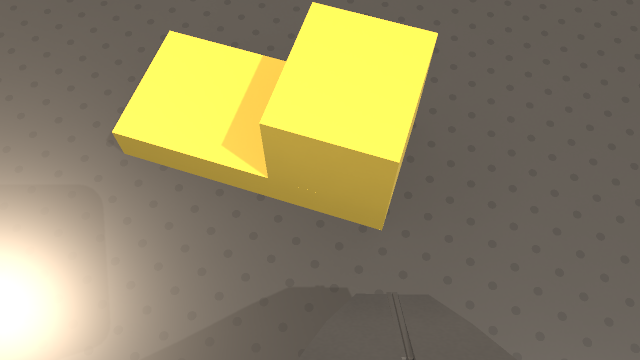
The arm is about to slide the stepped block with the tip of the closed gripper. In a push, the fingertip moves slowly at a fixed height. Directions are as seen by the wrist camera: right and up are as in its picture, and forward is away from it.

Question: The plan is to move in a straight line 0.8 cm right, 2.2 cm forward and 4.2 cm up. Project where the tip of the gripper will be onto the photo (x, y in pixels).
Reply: (413, 116)

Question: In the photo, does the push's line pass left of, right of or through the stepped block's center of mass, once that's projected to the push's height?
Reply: Right of it

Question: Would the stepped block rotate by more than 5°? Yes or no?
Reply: Yes
